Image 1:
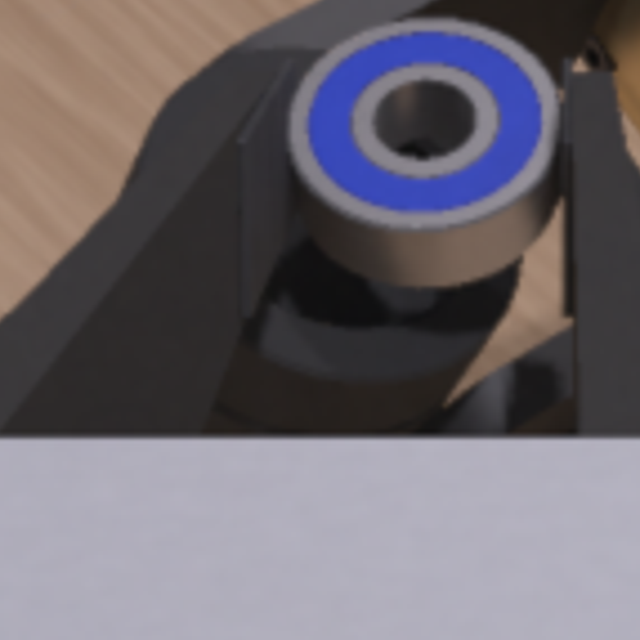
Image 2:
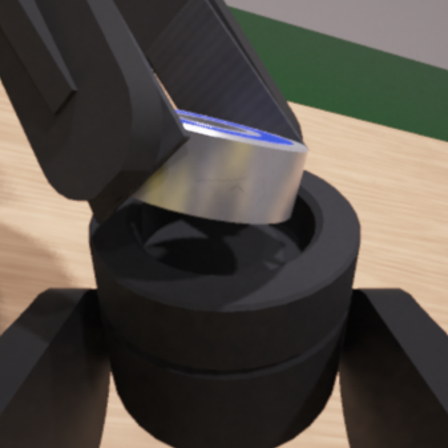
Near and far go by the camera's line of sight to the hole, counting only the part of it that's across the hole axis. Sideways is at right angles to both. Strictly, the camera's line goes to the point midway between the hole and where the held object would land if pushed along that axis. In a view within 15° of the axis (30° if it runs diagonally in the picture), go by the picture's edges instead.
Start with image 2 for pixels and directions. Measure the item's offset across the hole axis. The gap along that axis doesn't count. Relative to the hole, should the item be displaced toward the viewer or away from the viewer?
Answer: Away from the viewer
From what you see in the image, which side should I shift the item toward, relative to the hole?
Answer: The right
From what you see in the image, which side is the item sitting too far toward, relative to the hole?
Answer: The left
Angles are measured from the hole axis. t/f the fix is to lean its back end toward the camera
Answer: true
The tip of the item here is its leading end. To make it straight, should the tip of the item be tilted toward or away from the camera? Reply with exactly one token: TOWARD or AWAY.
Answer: AWAY
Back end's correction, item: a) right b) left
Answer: b
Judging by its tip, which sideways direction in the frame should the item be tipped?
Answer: Right
